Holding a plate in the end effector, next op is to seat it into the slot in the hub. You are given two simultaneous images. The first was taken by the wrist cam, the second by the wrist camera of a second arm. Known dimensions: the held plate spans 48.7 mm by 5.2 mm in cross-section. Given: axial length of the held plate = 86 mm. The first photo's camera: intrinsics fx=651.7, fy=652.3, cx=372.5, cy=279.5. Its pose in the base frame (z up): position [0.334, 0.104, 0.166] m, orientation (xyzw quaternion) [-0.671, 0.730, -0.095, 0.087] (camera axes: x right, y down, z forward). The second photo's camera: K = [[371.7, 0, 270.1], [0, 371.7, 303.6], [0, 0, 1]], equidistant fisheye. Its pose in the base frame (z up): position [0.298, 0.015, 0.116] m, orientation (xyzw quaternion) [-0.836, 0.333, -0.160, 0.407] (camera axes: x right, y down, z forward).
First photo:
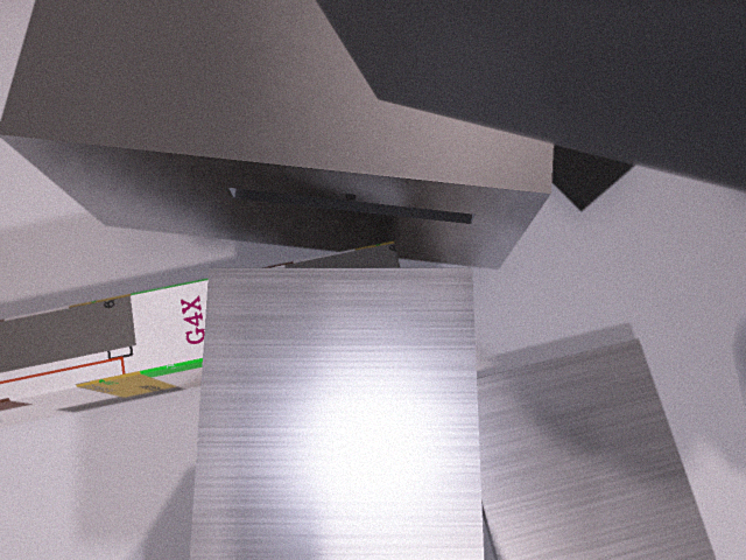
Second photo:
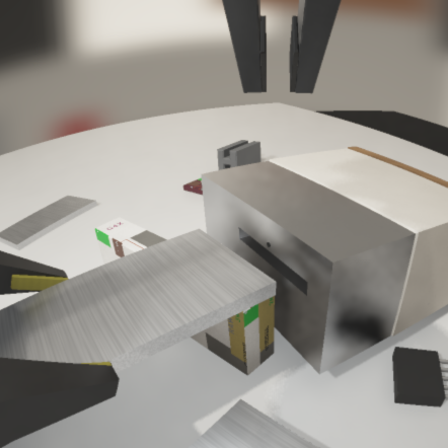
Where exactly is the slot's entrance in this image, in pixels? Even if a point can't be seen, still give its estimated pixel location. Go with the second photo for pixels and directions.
[269, 257]
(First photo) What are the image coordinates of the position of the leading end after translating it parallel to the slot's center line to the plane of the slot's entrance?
[351, 197]
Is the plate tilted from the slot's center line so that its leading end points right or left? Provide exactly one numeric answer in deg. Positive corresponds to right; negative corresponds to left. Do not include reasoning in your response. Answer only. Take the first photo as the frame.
-7
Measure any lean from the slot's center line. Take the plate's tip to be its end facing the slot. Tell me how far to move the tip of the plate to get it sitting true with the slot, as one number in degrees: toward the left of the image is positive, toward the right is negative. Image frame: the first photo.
-7°
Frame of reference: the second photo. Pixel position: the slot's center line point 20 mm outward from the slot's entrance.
[222, 272]
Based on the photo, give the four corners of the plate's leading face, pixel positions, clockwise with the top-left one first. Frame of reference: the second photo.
[199, 228], [276, 281], [276, 294], [201, 239]
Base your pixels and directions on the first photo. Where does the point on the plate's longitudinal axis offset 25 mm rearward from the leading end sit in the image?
[339, 405]
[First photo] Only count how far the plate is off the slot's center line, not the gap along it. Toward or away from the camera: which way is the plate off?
Toward the camera
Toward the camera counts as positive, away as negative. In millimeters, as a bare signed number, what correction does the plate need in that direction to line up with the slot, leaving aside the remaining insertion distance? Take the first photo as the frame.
-5
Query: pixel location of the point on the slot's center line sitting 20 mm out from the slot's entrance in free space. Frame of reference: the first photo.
[339, 302]
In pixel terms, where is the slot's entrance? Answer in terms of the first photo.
[351, 206]
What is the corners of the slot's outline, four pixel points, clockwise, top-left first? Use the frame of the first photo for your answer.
[228, 187], [475, 214], [471, 224], [234, 198]
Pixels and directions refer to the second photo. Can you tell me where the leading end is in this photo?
[233, 257]
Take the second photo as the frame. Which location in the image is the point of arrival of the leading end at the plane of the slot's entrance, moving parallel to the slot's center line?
[269, 246]
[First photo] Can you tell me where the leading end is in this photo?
[341, 271]
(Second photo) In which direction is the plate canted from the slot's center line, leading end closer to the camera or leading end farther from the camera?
farther
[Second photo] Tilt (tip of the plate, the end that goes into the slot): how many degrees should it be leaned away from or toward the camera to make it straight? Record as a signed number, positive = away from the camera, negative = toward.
-5°
